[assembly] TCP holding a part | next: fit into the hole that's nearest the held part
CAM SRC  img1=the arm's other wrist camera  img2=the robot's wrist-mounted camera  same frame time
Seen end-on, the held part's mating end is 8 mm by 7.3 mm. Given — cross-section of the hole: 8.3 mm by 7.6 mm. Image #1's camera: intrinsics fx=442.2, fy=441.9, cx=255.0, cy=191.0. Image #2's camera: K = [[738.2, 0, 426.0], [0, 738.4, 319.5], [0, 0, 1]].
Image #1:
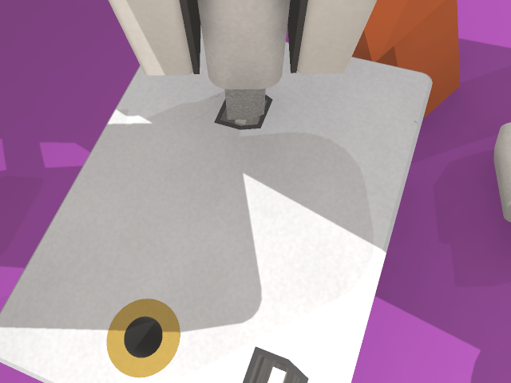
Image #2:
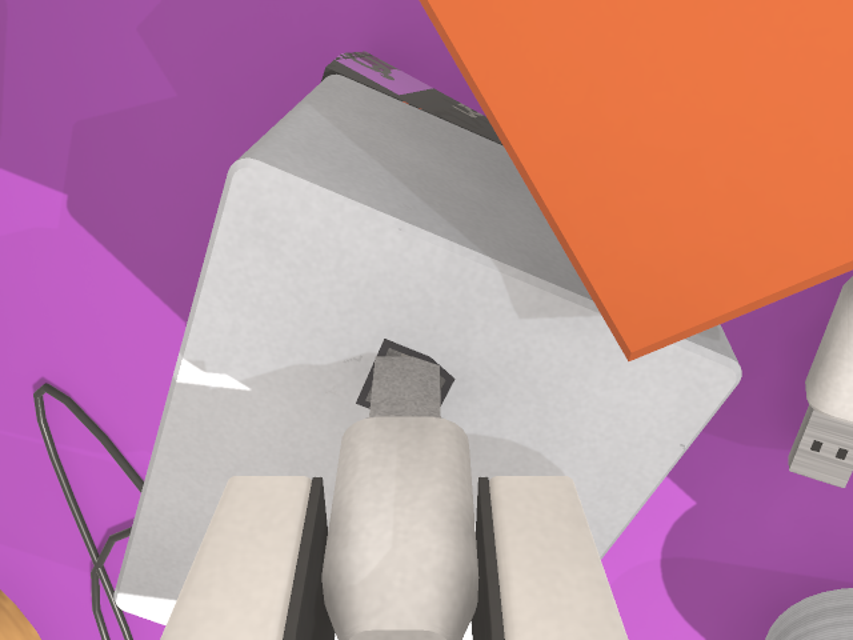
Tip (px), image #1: (245, 102)
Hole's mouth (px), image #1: (244, 107)
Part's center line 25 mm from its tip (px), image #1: (244, 10)
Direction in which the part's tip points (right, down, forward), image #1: [-0.01, 0.36, 0.93]
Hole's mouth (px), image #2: (406, 386)
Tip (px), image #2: (407, 384)
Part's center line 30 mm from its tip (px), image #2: (400, 603)
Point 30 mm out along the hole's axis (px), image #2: (359, 592)
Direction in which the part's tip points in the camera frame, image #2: [0.00, -0.53, 0.85]
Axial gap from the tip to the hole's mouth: 0.6 mm
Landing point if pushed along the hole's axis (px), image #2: (408, 381)
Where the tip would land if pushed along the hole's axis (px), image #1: (246, 104)
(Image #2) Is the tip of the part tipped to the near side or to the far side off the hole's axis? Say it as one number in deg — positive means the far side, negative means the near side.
-1
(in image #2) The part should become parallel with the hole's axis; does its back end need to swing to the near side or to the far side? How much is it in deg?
Near side, 1°
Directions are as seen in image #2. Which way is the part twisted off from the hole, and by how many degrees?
Counterclockwise, 22°
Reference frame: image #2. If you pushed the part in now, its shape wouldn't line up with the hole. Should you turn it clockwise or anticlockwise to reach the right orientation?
Turn it clockwise.
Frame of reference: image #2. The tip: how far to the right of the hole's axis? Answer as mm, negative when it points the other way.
0.1
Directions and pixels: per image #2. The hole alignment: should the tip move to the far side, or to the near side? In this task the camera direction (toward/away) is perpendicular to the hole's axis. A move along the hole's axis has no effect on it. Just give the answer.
Far side
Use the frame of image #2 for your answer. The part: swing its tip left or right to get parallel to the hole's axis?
Right
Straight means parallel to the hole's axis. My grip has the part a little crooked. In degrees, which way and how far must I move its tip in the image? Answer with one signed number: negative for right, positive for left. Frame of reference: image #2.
-6°
